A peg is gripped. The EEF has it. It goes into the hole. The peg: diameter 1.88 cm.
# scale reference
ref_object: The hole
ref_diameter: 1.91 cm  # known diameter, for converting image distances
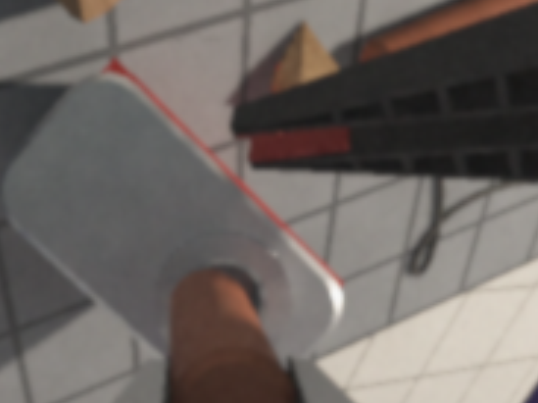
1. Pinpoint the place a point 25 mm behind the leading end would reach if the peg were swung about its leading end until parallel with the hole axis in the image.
[208, 326]

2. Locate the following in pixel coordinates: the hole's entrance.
[223, 303]

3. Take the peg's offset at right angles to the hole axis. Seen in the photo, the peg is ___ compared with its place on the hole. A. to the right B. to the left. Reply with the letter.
B

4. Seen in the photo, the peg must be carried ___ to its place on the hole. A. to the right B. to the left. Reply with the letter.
A

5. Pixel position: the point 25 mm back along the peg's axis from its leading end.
[212, 326]

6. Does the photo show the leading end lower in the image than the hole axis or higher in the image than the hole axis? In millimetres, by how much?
0.3 mm lower

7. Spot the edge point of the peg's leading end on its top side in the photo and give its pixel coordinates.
[207, 276]

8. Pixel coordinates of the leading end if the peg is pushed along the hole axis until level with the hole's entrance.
[207, 304]

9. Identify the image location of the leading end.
[207, 306]

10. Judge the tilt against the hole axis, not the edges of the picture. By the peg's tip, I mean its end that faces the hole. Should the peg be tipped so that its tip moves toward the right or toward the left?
Its tip should move toward the right.

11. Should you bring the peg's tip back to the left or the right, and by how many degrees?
The right, 2°

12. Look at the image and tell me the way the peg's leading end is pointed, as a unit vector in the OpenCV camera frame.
[-0.03, -0.25, 0.97]

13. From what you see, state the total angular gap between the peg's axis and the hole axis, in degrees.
2
